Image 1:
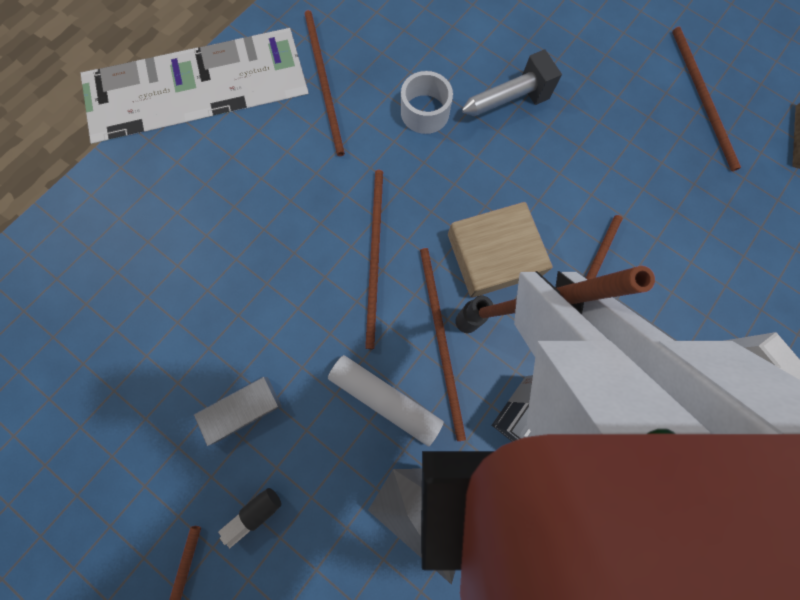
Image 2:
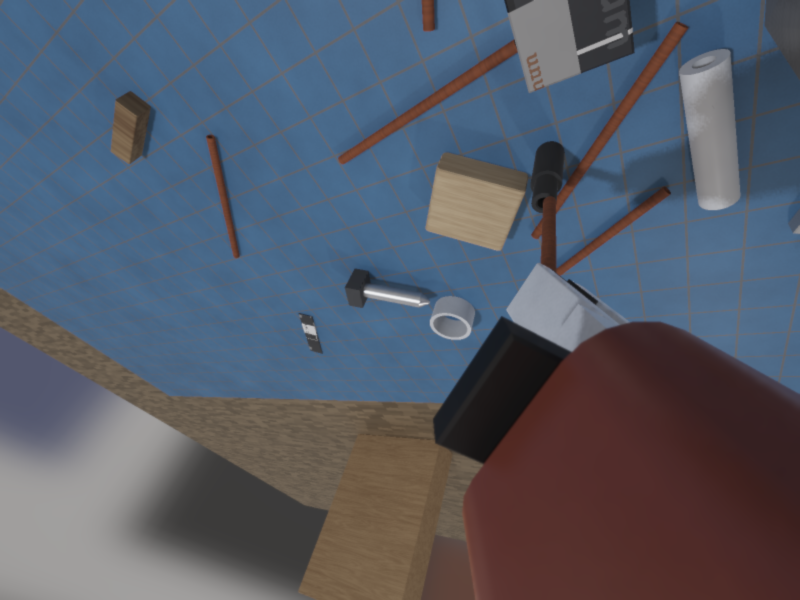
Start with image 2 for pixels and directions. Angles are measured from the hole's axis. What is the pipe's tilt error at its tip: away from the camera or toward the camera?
The tip is off by 8° away from the camera.
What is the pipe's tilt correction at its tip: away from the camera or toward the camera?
The tip needs 8° toward the camera.
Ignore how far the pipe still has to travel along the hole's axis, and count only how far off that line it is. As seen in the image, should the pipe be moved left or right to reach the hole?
Left
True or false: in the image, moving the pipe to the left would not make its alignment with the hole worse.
True
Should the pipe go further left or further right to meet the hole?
left
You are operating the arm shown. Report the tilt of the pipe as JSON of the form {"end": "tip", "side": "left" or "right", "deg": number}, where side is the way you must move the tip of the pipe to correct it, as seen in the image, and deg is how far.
{"end": "tip", "side": "right", "deg": 2}
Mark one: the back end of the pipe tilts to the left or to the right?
right
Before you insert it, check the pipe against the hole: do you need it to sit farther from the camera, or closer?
Farther
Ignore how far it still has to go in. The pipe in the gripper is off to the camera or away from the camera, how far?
To the camera, 4 mm.
